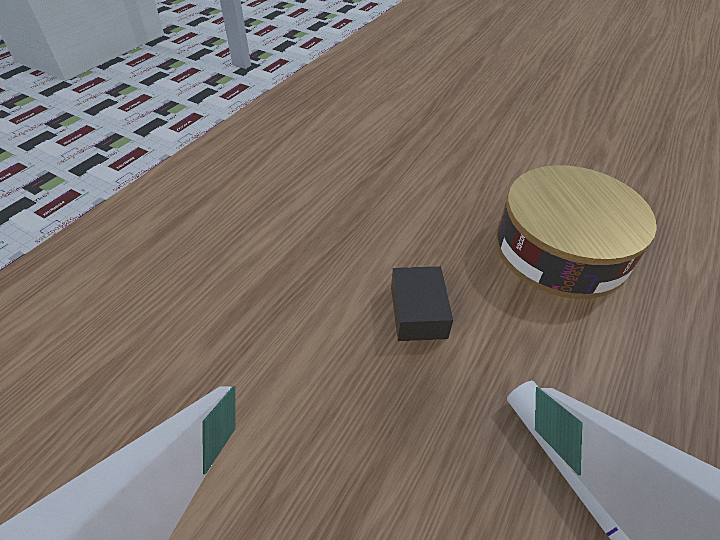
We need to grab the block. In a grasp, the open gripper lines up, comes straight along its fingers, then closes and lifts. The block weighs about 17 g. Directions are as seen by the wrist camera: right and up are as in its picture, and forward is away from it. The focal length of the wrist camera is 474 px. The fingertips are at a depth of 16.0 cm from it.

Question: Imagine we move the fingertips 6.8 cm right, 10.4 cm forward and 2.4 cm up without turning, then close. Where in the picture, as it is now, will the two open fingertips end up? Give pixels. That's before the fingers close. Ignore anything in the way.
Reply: (407, 310) and (588, 311)

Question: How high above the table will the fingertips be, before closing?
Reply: 1.0 cm

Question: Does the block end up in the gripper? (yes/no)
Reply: no
